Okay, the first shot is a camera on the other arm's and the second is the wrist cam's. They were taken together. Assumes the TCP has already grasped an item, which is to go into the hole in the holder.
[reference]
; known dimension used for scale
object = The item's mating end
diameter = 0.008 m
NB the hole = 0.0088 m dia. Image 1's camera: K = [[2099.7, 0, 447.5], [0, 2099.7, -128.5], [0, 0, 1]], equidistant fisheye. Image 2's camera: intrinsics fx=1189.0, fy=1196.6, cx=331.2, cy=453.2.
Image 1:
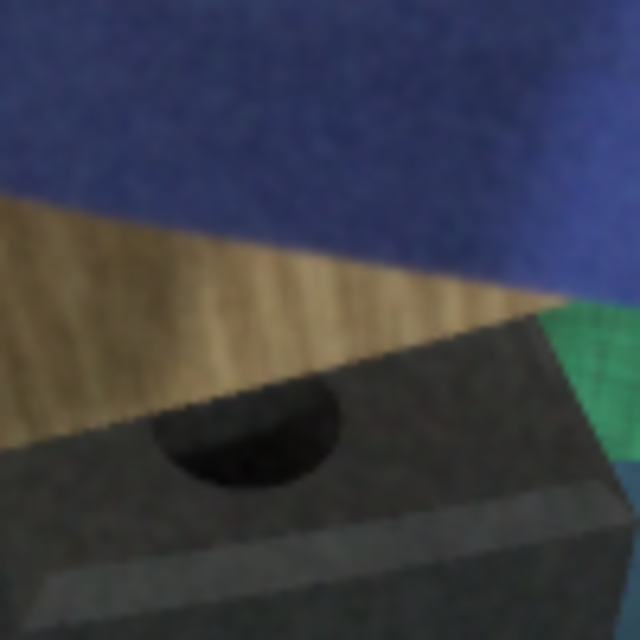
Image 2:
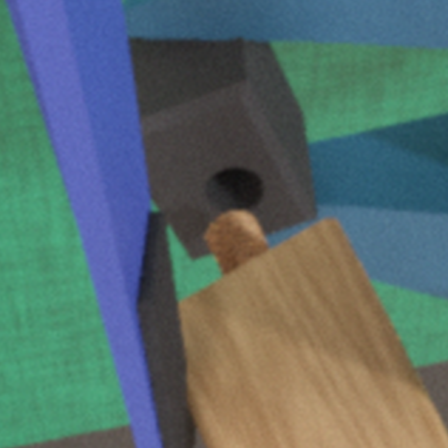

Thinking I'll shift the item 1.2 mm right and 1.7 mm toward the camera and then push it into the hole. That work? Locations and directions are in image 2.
No. Tilt the item's tail end 17° left and 4° toward the camera, pivoting on its tip. Then make that move, and slide it straight in.
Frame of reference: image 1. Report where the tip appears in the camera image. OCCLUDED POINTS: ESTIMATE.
(214, 299)
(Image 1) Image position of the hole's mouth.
(246, 418)
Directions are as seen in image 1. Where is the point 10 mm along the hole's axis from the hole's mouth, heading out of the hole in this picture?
(250, 259)
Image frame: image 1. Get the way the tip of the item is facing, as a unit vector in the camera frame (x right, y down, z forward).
[0.01, 0.66, 0.75]
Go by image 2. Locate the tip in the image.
(230, 229)
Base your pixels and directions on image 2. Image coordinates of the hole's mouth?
(235, 190)
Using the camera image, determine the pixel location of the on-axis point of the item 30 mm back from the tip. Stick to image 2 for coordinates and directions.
(308, 387)
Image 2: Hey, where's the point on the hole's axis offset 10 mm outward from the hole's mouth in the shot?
(239, 238)
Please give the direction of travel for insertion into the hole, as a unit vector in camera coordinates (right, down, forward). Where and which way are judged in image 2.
[-0.10, -0.81, 0.57]
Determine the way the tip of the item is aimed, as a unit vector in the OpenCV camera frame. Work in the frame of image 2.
[-0.39, -0.79, 0.46]
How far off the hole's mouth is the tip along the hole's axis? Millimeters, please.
6.3 mm
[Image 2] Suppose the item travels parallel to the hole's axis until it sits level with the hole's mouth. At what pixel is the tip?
(227, 199)
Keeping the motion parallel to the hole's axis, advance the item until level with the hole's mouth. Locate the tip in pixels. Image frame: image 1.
(213, 396)
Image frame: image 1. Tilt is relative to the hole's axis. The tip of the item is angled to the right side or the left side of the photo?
It is angled to the right side.
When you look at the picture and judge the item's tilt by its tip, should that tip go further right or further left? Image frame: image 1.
The tip should go further left.
